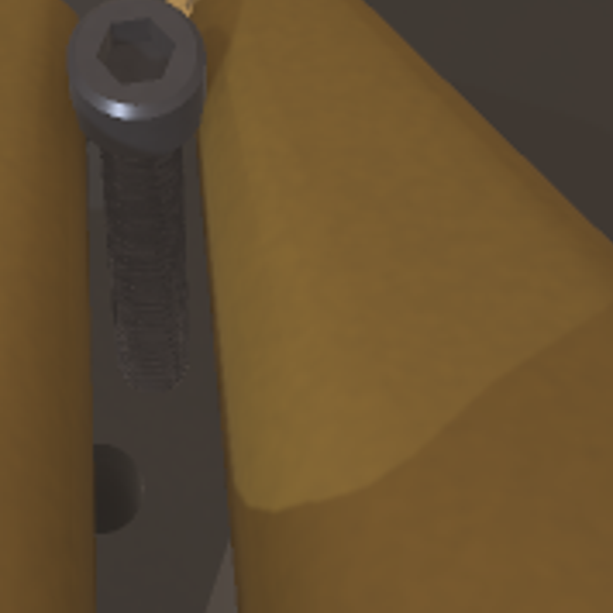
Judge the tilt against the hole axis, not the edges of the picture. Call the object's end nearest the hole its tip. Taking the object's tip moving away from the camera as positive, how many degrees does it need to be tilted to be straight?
-5°

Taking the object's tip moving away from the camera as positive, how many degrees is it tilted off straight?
5°

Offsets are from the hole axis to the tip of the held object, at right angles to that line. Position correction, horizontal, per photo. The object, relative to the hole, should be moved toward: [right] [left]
Left

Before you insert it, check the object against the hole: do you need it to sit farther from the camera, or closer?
Closer
